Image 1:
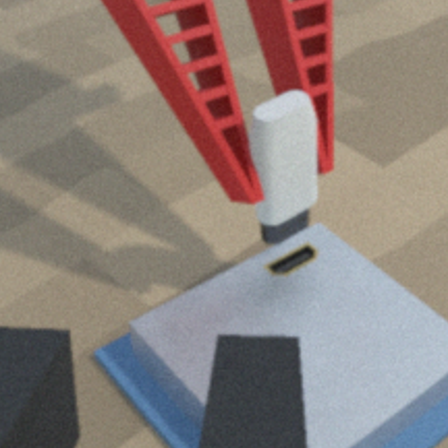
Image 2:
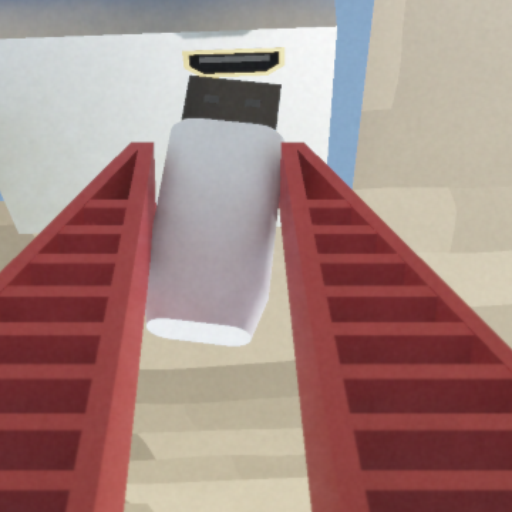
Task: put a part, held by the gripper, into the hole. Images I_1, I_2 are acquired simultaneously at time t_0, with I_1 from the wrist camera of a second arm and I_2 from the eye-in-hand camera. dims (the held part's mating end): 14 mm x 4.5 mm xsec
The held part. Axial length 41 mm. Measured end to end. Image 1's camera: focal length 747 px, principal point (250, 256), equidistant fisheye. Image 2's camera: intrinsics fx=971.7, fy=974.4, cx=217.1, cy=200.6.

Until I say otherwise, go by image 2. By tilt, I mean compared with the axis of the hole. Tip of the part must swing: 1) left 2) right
1

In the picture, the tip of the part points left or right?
right

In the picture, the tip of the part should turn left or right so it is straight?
left

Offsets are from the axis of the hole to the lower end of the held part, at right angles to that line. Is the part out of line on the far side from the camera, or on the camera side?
On the camera side, 3.3 mm.

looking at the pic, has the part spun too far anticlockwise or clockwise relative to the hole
clockwise

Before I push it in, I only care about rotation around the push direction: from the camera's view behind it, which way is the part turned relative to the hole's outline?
Clockwise

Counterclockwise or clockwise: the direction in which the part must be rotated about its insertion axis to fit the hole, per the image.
counterclockwise
